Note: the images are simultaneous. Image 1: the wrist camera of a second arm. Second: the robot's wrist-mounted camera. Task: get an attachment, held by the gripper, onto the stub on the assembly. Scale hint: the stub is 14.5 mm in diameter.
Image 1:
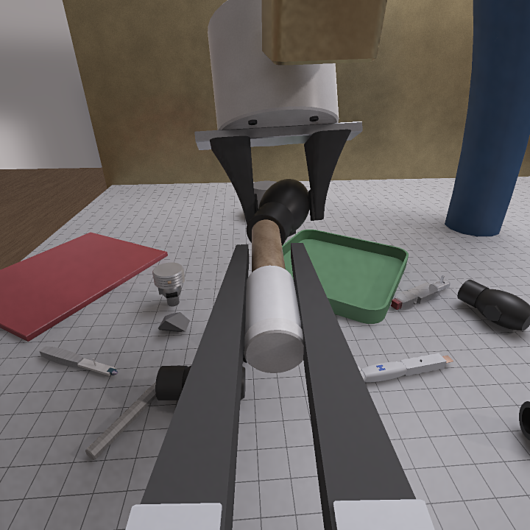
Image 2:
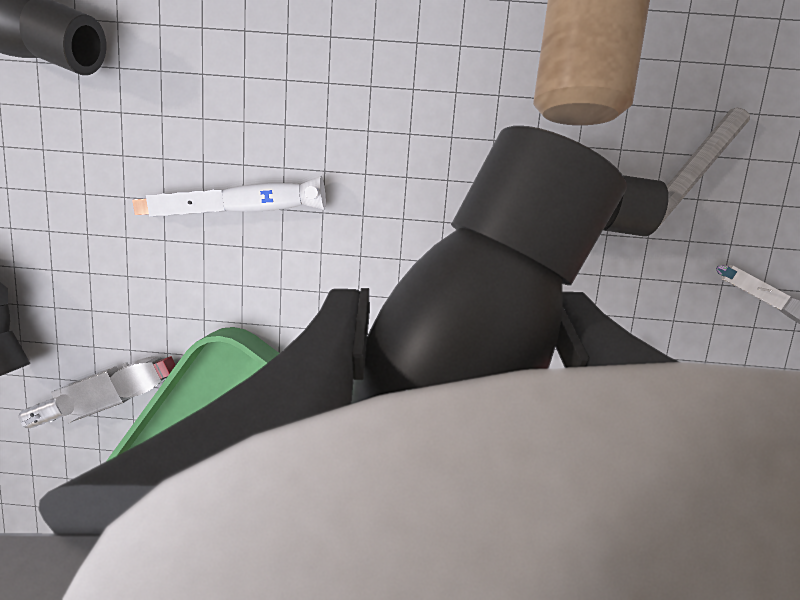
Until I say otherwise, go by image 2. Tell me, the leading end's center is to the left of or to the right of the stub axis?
Left
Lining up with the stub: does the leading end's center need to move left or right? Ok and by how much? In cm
Right, 0.2 cm
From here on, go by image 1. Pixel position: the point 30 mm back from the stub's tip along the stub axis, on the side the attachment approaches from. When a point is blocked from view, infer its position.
[263, 207]
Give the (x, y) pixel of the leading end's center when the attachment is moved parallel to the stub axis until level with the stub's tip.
[265, 239]
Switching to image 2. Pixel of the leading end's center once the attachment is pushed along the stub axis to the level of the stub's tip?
[566, 124]
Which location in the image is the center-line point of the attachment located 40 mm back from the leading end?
[448, 364]
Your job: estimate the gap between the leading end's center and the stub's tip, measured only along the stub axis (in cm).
0.6 cm
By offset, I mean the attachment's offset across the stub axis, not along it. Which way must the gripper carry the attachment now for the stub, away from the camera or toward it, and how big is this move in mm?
Toward the camera, 5 mm.
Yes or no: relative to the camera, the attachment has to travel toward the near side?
Yes
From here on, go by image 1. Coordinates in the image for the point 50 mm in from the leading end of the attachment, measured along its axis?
[289, 200]
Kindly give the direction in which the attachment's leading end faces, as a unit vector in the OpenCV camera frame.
[-0.33, 0.53, -0.79]
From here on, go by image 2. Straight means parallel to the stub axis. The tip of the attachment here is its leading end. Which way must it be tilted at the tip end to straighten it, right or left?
left
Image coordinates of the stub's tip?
[579, 115]
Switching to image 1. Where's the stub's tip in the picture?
[265, 230]
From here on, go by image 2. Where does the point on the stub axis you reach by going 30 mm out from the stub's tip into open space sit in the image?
[550, 303]
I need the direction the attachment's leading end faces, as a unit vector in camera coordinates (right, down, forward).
[0.47, -0.88, -0.11]
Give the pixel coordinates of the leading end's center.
[560, 161]
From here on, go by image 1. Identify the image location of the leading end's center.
[265, 233]
